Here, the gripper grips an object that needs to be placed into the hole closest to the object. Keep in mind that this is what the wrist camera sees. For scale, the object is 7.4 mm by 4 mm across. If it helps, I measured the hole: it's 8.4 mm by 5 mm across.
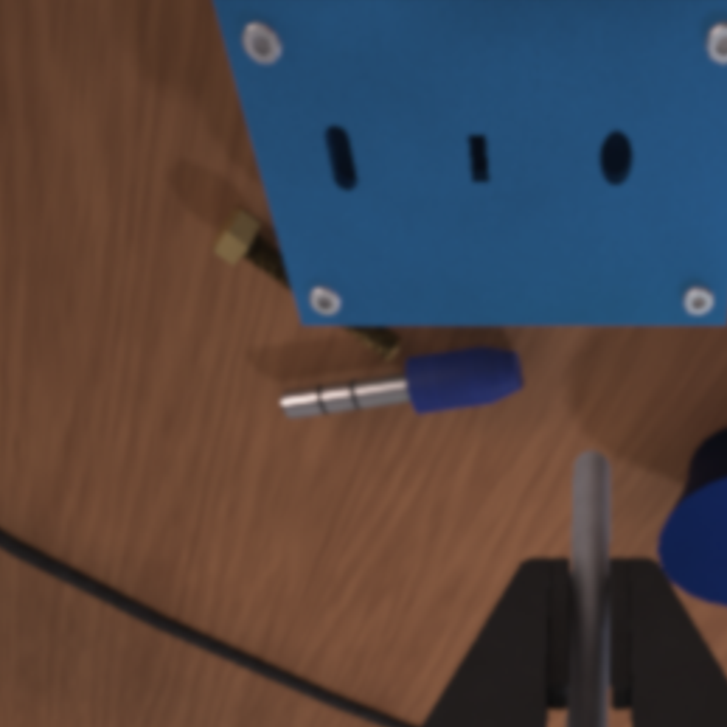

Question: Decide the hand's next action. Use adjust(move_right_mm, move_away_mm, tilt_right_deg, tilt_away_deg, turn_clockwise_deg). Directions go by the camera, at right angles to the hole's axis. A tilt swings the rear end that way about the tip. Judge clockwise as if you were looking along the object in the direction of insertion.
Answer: adjust(3.8, 0.6, 1, -12, 0)
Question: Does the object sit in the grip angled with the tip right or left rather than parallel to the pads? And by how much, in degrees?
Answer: Right, 1°
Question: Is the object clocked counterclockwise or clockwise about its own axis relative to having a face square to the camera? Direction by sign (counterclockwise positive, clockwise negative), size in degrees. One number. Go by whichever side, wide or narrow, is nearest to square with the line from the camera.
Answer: 1
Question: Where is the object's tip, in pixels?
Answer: (591, 471)
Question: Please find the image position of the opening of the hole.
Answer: (616, 158)
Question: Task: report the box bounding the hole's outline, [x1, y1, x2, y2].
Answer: [599, 131, 632, 185]
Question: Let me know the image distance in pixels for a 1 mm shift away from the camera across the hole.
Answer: 6.5
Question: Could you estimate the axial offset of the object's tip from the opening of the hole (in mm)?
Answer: 69.2 mm
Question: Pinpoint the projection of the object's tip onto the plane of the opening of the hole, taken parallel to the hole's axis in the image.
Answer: (591, 155)
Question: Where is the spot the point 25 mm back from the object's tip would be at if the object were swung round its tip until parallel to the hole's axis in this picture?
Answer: (592, 657)
